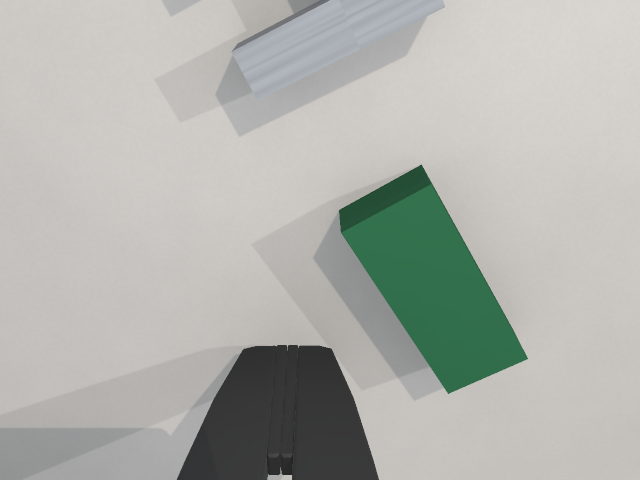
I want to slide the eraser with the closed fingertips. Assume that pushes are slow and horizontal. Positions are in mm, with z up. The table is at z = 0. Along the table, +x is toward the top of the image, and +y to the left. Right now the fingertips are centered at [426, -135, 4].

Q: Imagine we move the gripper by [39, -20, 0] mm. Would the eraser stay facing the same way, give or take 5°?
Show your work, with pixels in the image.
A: The push goes from [288, 353] to [377, 208].
In the image, it goes mostly up.
The center of mass is at [435, 286]. Projected to the push's height, it's at [434, 282].
The push's line passes left of the center of mass.
Pushing up, left of the center of mass, turns it clockwise.
Answer: No

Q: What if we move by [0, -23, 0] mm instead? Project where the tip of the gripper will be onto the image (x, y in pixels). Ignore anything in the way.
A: [382, 352]
